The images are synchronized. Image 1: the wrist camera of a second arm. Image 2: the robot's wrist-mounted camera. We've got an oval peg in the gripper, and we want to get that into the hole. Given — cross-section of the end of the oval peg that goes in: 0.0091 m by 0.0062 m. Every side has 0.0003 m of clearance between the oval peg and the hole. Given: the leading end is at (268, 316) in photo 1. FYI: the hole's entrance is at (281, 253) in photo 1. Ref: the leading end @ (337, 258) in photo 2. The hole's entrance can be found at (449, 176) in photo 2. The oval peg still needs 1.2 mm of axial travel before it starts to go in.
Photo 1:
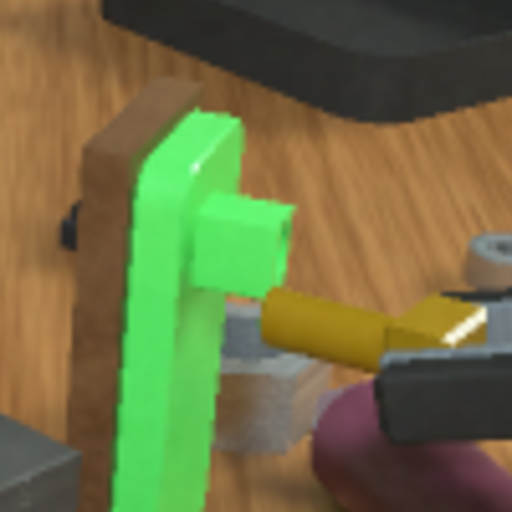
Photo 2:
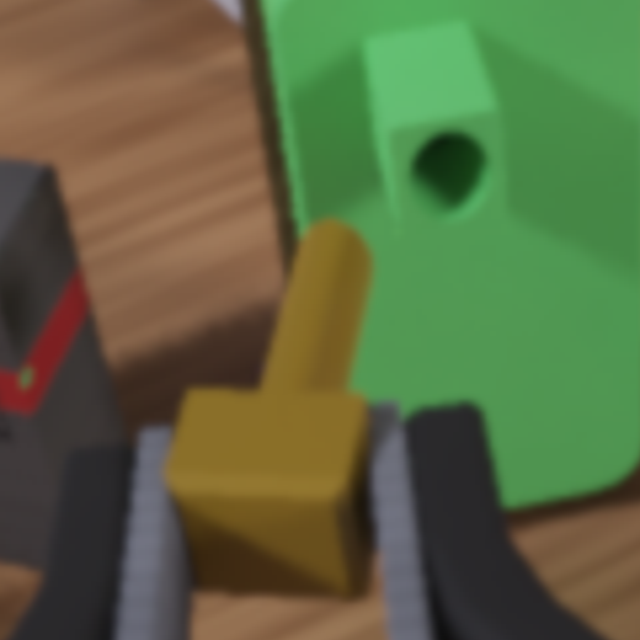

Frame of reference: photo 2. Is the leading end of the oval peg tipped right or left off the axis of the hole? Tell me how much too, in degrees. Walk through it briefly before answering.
Leading end at (337, 258)
30 mm back along its center line: (270, 528)
If it were straight, that would be at (398, 540)
The difference has a component of 120.3 px left
At about 14.32 px/mm, that's 120.3 / 14.32 = 8.4 mm
Its back end leans asin(8.4 / 30) = 16° that way, so its leading end points right
Answer: 16 degrees right
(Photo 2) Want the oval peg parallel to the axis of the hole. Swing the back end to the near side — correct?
no
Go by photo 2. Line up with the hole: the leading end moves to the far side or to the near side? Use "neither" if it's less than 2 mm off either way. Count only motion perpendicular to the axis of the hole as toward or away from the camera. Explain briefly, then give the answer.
Photo 2: leading end at (337, 258), hole at (449, 176)
Photo 1: leading end at (268, 316), hole at (281, 253)
Let g be the gap along the axis, d the offset away from photo 2's camera, and s the offset to the right in photo 2
s ≈ -10.5 mm
In photo 2 it looks 3.9 mm out along the axis: 0.66 g + 0.75 d + 0.04 s = 3.9
In photo 1 it looks -0.1 mm out along the axis: 0.98 g + 0.09 d + 0.16 s = -0.1
Solving: g = 1.2 mm, d = 4.7 mm
Answer: near side
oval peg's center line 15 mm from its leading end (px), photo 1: (358, 339)
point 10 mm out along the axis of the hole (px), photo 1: (347, 266)
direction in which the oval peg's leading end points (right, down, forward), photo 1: [-0.81, -0.32, 0.49]
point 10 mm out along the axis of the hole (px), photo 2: (474, 258)
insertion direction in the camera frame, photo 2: [-0.11, -0.51, 0.85]
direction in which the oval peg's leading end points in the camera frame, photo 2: [0.19, -0.47, 0.86]
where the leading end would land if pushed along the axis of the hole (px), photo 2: (335, 249)
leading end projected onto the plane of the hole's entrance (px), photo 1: (260, 314)
